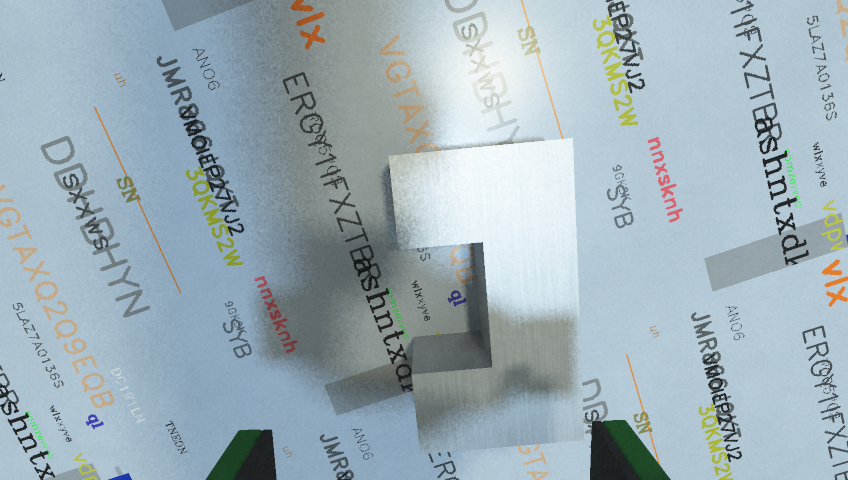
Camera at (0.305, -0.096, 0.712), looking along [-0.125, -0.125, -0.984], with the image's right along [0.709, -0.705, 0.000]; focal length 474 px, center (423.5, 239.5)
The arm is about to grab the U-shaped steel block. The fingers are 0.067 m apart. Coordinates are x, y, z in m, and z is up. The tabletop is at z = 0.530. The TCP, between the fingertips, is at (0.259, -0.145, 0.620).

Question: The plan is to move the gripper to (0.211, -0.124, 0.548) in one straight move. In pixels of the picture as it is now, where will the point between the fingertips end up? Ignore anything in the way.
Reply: (298, 389)

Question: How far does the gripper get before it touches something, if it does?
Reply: About 0.071 m

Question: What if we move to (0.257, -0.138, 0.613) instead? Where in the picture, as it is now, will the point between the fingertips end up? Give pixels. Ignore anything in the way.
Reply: (406, 434)

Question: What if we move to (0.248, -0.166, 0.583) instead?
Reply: (453, 458)
